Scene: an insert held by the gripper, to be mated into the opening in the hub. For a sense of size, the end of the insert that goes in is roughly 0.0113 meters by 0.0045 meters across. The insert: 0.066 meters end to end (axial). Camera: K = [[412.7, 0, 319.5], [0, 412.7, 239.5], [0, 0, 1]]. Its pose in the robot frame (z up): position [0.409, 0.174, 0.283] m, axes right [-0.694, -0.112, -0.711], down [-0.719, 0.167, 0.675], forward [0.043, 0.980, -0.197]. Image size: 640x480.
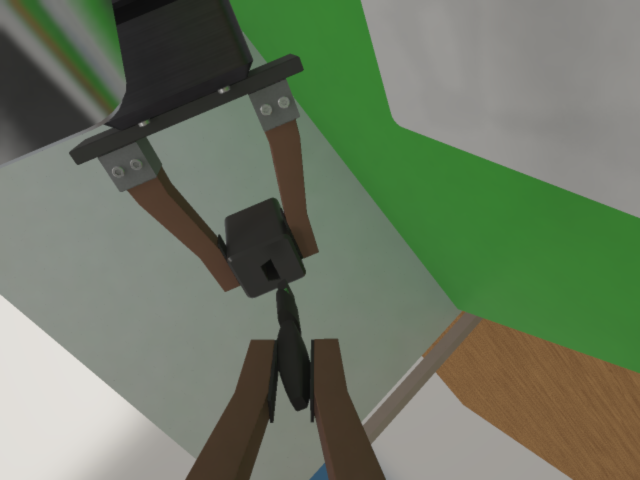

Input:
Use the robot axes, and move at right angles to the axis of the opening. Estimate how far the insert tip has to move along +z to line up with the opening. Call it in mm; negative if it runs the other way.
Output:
4.7
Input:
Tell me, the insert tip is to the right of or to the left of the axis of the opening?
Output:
right
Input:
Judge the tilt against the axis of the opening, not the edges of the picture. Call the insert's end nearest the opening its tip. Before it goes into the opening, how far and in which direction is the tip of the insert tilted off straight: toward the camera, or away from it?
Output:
4° away from the camera
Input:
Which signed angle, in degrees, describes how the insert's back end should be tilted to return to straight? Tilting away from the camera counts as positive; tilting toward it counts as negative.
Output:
+4°
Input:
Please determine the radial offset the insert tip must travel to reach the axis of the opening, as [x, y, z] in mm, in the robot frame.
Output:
[1.8, 0.8, 4.7]
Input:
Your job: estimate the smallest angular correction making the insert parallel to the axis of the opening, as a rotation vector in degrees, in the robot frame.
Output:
[1, -3, -5]
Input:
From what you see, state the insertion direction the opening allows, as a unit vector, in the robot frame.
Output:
[0.55, 0.76, -0.34]
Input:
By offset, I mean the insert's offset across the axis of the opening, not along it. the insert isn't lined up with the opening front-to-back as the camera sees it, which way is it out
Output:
forward, toward the camera
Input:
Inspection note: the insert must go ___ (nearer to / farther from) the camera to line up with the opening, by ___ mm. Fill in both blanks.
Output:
Farther from, 1.0 mm
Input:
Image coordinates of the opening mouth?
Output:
(270, 271)
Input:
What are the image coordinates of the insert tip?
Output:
(285, 288)
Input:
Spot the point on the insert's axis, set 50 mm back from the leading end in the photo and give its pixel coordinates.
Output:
(294, 368)
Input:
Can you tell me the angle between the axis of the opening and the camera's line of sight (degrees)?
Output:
35°
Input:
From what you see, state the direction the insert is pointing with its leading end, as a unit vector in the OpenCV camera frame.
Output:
[-0.14, -0.46, 0.87]
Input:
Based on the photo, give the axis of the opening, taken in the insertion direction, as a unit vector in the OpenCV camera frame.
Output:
[-0.23, -0.50, 0.84]
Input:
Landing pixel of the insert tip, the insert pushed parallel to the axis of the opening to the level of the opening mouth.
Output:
(279, 267)
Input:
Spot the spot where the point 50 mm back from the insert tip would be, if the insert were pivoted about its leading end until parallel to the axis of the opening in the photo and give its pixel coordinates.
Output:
(306, 371)
